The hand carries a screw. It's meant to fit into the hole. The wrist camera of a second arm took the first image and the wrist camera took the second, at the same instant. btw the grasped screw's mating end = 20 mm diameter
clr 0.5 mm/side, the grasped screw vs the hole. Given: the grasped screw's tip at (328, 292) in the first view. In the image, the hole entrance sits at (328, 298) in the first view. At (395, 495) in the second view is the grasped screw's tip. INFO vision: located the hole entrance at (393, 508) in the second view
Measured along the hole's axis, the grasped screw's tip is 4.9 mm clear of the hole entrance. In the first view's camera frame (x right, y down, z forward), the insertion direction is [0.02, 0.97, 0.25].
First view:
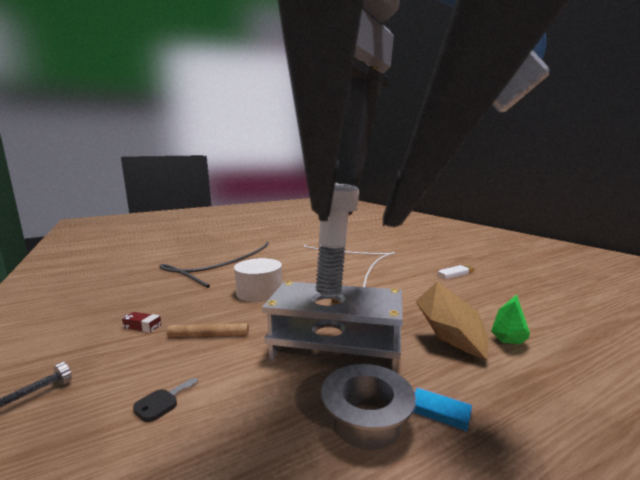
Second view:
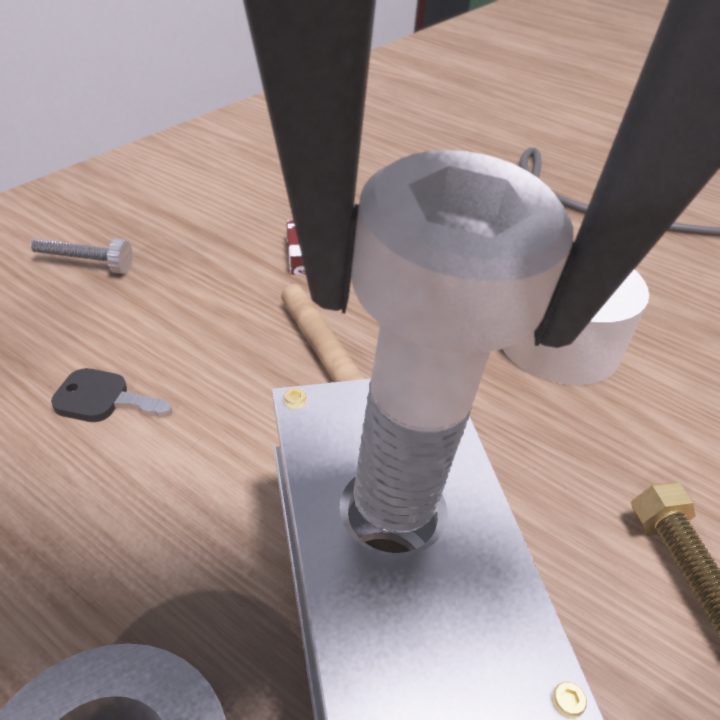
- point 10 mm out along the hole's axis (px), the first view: (328, 285)
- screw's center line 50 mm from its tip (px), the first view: (333, 225)
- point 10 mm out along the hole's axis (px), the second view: (398, 481)
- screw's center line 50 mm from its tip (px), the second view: (434, 339)
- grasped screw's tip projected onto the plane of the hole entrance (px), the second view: (393, 508)
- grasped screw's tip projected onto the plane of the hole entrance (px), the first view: (328, 298)
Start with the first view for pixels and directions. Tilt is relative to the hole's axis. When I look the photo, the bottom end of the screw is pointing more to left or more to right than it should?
left
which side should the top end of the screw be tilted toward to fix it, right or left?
left
